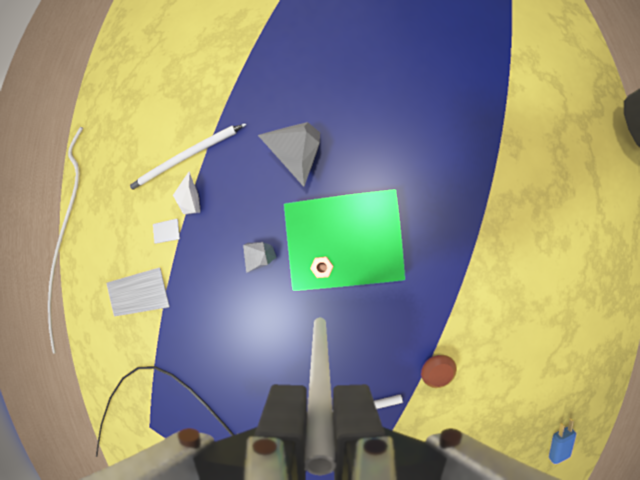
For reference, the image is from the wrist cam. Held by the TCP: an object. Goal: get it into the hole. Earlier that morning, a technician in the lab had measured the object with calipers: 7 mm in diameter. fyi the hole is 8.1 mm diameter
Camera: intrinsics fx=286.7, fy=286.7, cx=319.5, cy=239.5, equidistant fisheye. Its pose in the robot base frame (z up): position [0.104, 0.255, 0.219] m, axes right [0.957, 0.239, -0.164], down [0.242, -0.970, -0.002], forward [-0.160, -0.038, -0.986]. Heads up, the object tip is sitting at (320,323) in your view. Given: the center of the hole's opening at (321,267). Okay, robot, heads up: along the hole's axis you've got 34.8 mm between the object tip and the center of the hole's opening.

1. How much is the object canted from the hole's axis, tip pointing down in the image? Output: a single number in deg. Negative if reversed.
0
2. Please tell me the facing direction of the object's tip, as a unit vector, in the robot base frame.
[-0.16, -0.04, -0.99]
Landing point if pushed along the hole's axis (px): (328,309)
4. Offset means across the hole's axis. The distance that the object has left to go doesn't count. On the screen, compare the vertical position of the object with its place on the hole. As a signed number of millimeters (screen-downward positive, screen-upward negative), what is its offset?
+30.1 mm
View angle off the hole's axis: 11 degrees
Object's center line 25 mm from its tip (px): (320,337)
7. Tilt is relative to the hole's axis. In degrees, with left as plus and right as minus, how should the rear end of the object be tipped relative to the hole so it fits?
+9°
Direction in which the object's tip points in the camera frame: [0.00, 0.00, 1.00]
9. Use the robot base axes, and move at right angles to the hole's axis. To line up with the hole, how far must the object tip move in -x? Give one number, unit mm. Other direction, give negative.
11.8
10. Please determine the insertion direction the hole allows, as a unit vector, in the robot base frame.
[0.00, 0.00, -1.00]
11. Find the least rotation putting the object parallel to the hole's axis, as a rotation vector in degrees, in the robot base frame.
[2, -9, 0]
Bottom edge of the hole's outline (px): (321,273)
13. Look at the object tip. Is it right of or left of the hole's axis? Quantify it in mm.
4.6 mm right
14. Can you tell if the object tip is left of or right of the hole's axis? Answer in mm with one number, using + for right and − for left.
4.6
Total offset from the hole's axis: 30.5 mm
